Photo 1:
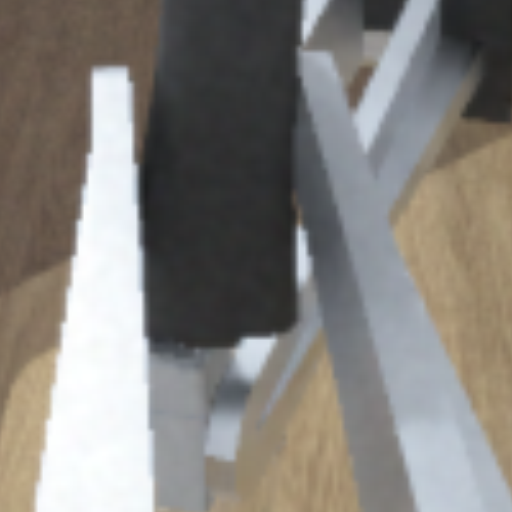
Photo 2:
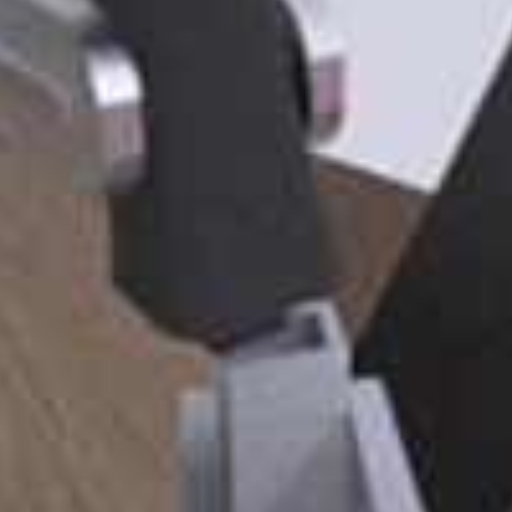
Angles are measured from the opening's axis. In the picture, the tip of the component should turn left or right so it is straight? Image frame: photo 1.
right
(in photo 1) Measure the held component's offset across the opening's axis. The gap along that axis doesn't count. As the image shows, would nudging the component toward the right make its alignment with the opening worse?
Yes
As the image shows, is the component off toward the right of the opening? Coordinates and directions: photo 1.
Yes
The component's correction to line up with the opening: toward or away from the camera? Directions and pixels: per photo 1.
Away
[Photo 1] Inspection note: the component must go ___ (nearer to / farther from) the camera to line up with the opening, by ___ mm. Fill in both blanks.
Farther from, 1 mm
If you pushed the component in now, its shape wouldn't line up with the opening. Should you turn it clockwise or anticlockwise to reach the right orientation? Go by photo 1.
Turn it clockwise.
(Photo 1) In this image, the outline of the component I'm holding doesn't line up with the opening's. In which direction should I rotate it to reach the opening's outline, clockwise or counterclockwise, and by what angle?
Clockwise, 21°.
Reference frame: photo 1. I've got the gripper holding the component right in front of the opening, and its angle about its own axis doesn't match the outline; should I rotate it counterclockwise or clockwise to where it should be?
Rotate it 21° clockwise.
